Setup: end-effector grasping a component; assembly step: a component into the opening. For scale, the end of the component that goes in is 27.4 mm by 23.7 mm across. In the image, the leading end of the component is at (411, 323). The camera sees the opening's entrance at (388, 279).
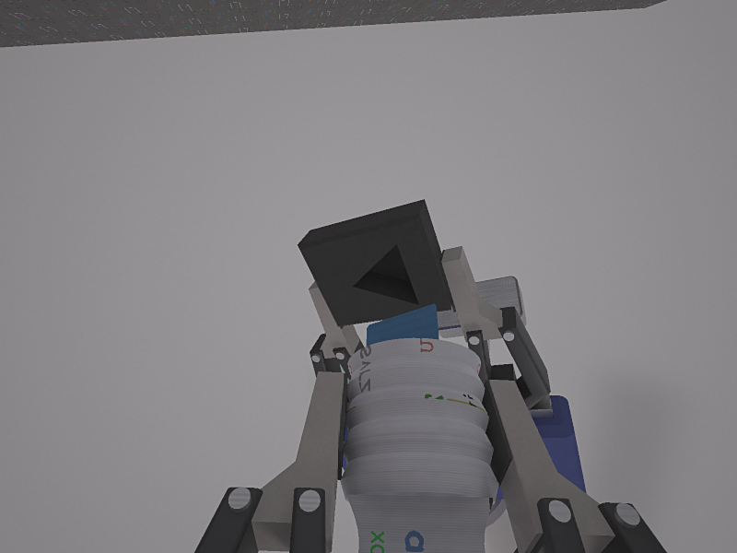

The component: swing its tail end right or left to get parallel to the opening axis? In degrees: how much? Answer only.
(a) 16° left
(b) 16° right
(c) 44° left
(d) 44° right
a

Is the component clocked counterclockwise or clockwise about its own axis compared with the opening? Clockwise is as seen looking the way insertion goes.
clockwise

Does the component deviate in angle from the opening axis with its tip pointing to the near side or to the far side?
near side

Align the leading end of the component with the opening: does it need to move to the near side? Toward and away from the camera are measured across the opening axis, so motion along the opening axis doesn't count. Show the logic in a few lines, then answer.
Tip at (411, 323), opening at (388, 279)
Gap along the axis ≈ 33.7 mm
Pushed straight in, it lands at (424, 274)
Its miss has a component of 16.0 px to the near side
Scale that way ≈ 1.94 px/mm
Offset = 16.0 / 1.94 = 8.2 mm
=> no

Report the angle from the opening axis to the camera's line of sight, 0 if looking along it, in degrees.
35°

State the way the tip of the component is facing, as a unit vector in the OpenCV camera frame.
[0.03, -0.81, 0.59]
